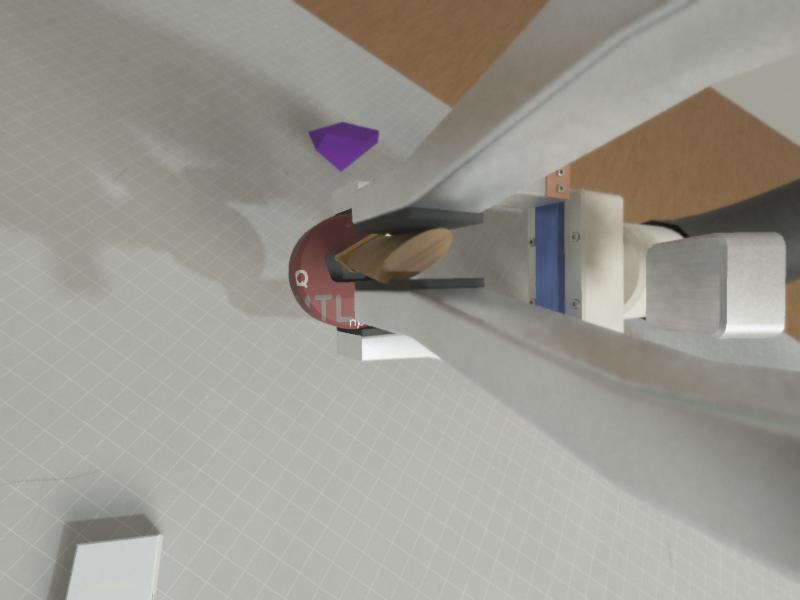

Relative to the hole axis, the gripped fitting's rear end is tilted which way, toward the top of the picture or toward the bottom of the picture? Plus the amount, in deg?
Down, 5°
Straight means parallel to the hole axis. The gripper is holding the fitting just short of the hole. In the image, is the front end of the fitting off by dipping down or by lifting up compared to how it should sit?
up
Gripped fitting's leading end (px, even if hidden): [362, 251]
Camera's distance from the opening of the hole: 15.5 cm
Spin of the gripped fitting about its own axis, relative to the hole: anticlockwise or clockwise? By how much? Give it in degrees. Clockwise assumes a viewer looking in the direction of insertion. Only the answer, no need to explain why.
Anticlockwise, 31°
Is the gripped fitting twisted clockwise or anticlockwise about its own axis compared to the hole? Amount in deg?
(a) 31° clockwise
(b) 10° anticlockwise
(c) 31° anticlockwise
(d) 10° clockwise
c
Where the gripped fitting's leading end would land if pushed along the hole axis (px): [358, 252]
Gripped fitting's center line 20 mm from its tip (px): [381, 253]
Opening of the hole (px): [355, 267]
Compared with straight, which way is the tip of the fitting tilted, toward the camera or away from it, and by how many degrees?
Away from the camera, 3°
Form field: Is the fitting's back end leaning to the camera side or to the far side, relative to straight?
The back end leans 3° to the camera side.
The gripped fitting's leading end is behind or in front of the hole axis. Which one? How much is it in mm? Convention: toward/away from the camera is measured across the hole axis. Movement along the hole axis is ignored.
Behind, 2.3 mm
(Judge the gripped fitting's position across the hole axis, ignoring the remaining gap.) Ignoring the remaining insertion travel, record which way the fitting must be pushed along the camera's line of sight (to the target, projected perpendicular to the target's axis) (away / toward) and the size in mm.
Toward, 2.3 mm
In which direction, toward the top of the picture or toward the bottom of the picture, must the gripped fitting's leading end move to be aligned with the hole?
Down
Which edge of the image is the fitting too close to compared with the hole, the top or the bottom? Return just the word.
top
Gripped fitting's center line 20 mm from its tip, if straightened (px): [383, 246]
